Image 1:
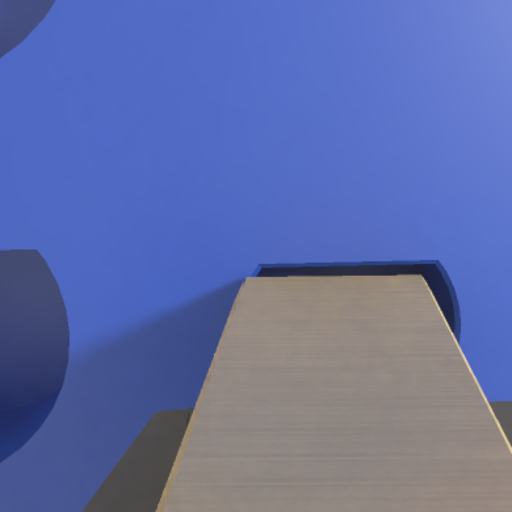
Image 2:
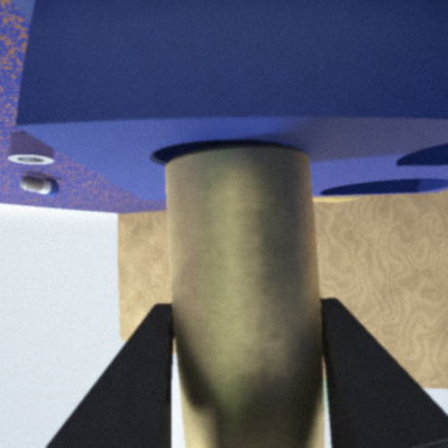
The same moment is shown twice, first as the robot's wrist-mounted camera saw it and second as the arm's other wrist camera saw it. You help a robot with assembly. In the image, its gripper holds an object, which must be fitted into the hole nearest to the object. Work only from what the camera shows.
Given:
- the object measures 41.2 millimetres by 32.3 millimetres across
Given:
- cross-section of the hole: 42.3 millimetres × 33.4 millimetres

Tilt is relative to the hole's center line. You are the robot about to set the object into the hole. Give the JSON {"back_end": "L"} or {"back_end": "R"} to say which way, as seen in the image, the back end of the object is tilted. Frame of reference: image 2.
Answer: {"back_end": "R"}
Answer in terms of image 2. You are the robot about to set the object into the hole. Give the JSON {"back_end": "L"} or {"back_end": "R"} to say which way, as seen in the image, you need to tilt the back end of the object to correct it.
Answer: {"back_end": "L"}
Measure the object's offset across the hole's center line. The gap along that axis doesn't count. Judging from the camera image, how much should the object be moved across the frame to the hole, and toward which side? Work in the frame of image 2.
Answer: 3.1 mm toward the left
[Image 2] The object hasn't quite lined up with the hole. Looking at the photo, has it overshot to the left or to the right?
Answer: It has overshot to the right.
